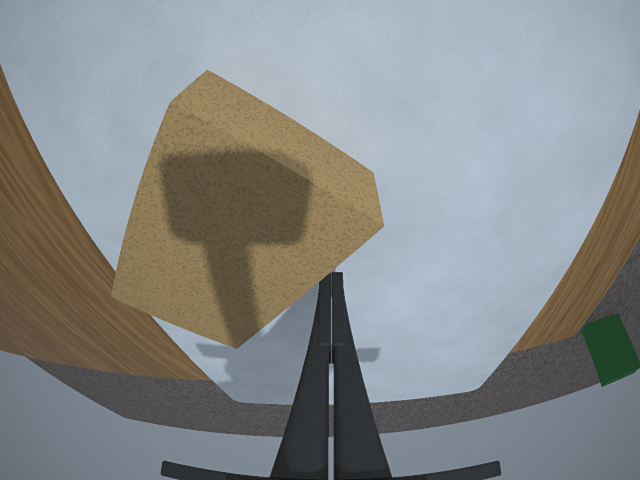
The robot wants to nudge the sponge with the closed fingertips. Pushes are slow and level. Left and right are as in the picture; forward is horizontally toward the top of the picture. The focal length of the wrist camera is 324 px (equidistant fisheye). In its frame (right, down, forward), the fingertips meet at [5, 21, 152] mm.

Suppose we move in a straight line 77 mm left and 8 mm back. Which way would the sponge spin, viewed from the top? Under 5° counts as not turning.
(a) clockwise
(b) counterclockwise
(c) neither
a

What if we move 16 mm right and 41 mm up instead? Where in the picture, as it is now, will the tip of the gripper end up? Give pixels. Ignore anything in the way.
[371, 363]
